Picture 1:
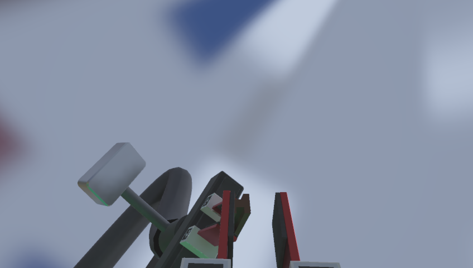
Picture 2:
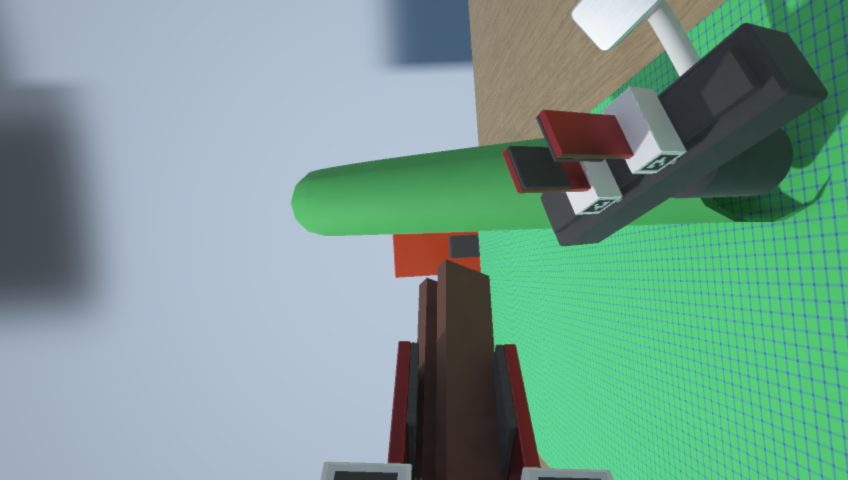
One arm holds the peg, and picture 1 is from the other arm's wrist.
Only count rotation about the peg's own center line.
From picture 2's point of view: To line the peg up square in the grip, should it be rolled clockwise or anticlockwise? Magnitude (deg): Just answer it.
anticlockwise, 30°
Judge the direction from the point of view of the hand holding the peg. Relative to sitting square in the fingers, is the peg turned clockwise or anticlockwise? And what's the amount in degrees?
clockwise, 30°
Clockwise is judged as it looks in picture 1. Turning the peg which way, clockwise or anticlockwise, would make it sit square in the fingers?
clockwise
